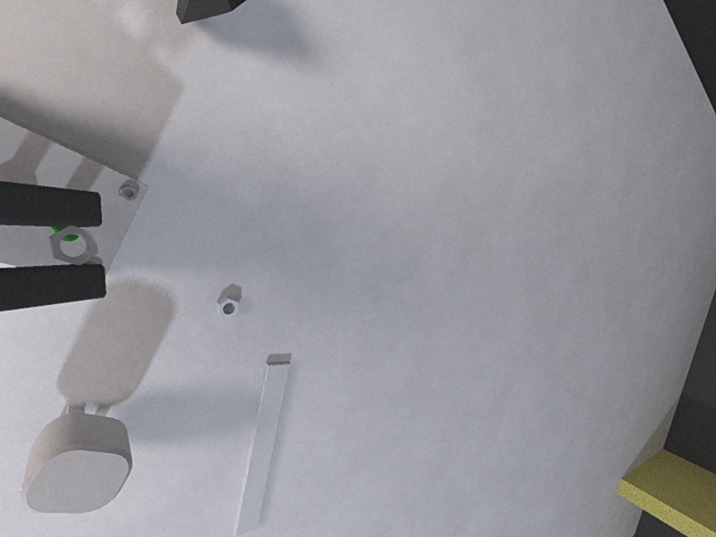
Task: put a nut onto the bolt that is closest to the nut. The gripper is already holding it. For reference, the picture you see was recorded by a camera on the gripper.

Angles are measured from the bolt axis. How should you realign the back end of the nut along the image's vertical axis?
Tilt it down

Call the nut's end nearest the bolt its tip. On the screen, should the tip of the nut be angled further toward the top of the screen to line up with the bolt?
Yes

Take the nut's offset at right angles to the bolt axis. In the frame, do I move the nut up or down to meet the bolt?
up

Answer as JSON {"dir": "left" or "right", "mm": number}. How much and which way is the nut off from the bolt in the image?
{"dir": "left", "mm": 1}

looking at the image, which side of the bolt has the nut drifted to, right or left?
left

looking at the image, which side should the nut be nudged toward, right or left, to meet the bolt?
right
